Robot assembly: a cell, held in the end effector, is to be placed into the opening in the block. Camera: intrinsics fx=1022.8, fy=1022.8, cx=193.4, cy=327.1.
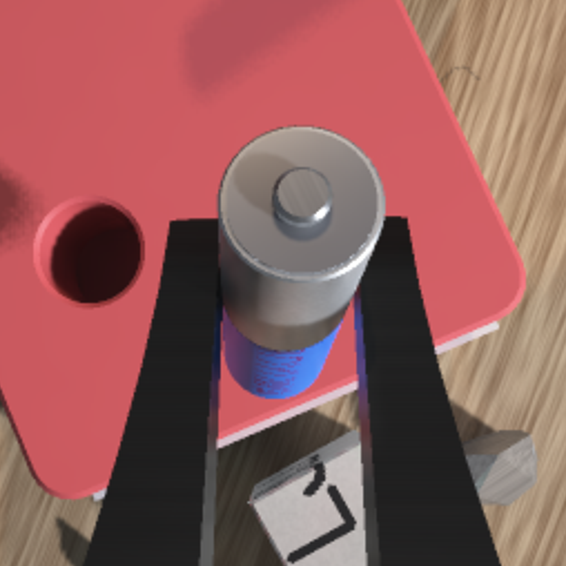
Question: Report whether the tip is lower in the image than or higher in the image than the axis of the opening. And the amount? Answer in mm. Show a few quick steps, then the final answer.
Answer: Tip at (274, 350), opening at (88, 251)
Gap along the axis ≈ 21.6 mm
Pushed straight in, it lands at (276, 356)
Its miss has a component of 106.2 px down in the image
Scale that way ≈ 7.89 px/mm
Offset = 106.2 / 7.89 = 13.5 mm
=> lower, 13.5 mm
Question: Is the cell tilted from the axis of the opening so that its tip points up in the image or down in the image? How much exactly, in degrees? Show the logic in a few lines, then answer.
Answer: Tip at (274, 350)
30 mm back along its center line: (289, 266)
If it were straight, that would be at (268, 335)
The difference has a component of 70.0 px up in the image
At about 13.27 px/mm, that's 70.0 / 13.27 = 5.3 mm
Its rear end leans asin(5.3 / 30) = 10° that way, so its tip points down in the image
=> down, 10 degrees
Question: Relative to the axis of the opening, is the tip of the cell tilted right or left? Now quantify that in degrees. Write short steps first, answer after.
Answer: Tip at (274, 350)
30 mm back along its center line: (289, 266)
If it were straight, that would be at (268, 335)
The difference has a component of 21.0 px right
At about 13.35 px/mm, that's 21.0 / 13.35 = 1.6 mm
Its rear end leans asin(1.6 / 30) = 3° that way, so its tip points left
=> left, 3 degrees
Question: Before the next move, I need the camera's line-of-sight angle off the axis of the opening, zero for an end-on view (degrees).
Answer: 13 degrees
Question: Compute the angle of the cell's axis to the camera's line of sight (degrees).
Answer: 12 degrees
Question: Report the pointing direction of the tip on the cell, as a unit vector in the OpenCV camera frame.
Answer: [0.04, 0.23, 0.97]
